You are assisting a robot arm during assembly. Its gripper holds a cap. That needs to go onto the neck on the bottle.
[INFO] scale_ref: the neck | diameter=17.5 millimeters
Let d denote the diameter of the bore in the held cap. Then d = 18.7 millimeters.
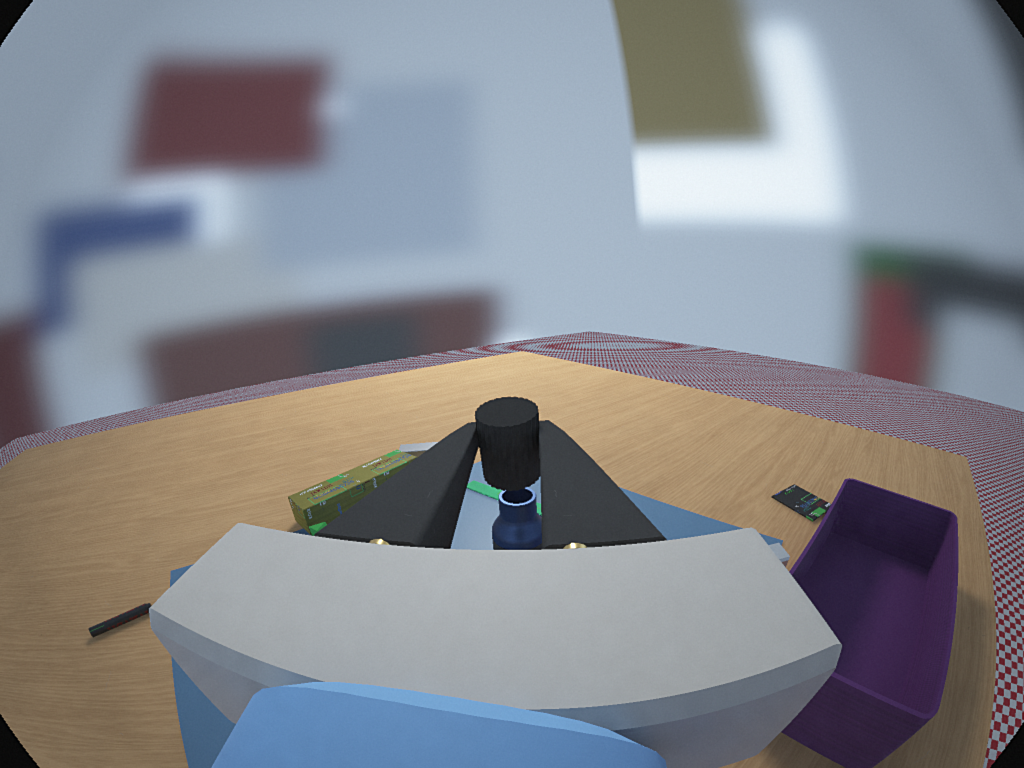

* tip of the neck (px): [517, 495]
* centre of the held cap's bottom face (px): [512, 472]
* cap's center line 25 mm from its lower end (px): [507, 419]
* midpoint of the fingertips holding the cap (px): [509, 430]
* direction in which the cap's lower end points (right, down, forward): [0.07, 0.92, 0.40]
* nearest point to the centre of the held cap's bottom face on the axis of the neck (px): [515, 459]
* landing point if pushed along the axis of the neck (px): [514, 509]
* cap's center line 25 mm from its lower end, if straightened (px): [509, 415]
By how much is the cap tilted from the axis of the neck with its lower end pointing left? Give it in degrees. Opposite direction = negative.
-1.8
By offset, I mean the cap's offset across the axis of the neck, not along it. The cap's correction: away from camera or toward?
Away from the camera.
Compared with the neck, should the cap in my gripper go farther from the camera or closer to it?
It should go farther from the camera.
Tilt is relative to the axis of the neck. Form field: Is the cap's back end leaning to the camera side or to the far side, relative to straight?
The back end leans 9.2° to the camera side.
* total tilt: 9.4°
